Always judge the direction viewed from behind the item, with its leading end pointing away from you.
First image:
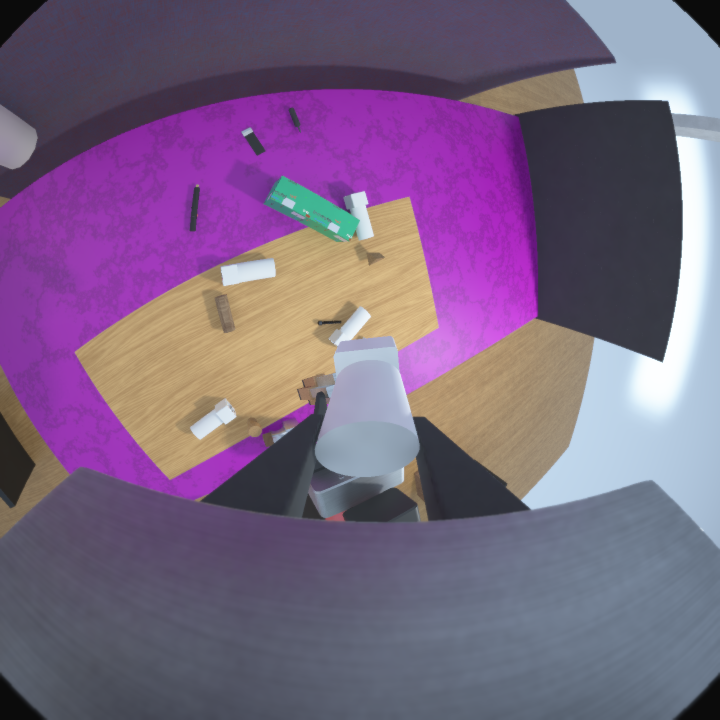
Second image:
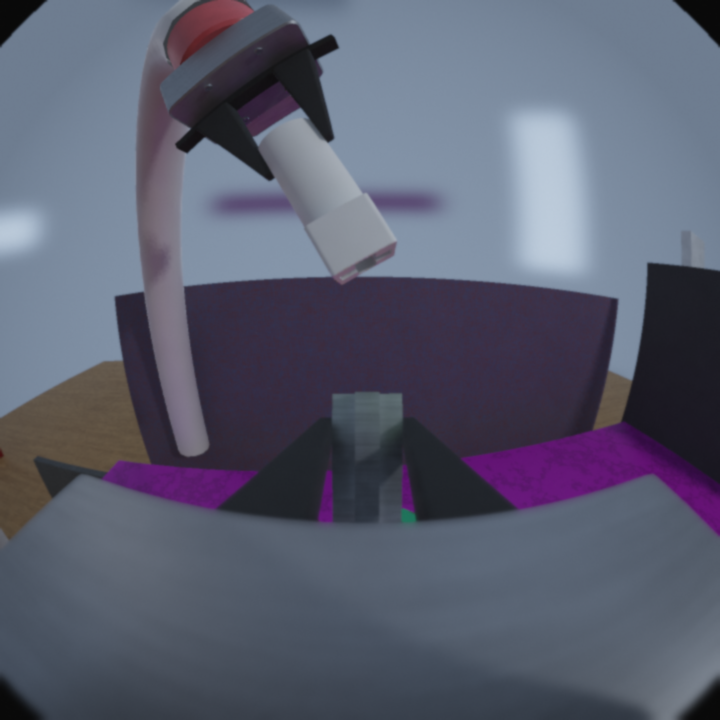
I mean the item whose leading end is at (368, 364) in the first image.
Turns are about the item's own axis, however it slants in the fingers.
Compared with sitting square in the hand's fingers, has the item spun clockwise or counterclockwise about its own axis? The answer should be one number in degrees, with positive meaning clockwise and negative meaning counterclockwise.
-7
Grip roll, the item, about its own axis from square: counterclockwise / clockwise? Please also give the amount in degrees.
counterclockwise, 7 degrees
